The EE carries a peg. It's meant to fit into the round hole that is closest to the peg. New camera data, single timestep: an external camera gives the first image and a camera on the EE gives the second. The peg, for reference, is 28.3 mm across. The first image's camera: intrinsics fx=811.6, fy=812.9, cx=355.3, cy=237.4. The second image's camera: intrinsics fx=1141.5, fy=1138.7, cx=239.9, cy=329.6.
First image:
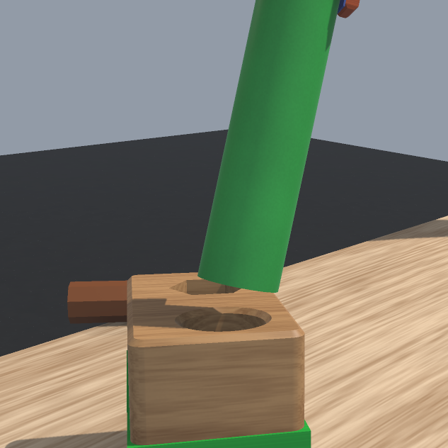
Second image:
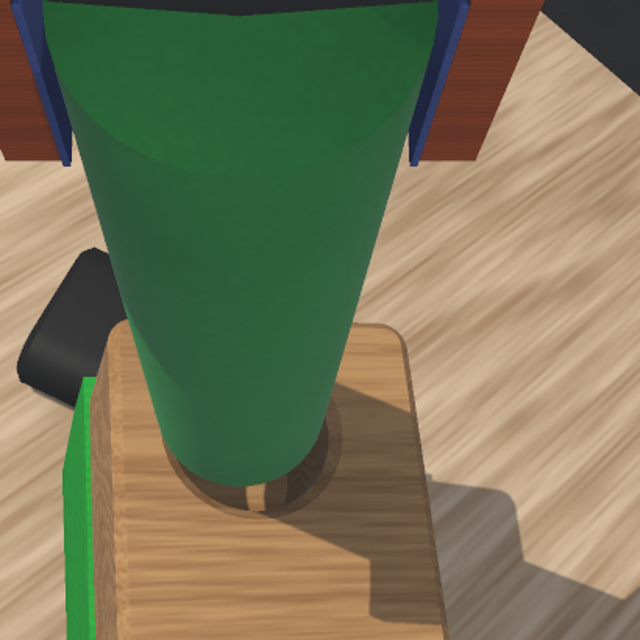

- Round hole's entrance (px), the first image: (223, 318)
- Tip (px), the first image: (238, 283)
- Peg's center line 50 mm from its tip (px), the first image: (267, 142)
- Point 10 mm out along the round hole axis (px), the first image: (223, 290)
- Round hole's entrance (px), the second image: (253, 428)
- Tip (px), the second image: (240, 403)
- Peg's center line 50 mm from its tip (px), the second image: (240, 303)
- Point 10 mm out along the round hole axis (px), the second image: (266, 409)
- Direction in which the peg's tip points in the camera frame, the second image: [0.00, 0.31, 0.95]
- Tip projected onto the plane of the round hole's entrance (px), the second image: (225, 426)
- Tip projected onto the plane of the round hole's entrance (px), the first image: (238, 317)
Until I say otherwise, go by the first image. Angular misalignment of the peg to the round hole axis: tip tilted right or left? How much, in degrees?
Left, 12 degrees
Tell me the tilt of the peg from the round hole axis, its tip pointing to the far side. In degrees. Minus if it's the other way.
-7
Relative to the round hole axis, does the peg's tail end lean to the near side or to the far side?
Far side
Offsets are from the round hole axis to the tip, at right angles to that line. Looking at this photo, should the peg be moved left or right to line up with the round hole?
It should be moved left.
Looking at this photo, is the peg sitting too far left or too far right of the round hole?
It's sitting too far right.
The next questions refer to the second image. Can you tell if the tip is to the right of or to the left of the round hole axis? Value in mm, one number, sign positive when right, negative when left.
-5
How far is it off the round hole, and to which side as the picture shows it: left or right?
5 mm to the left
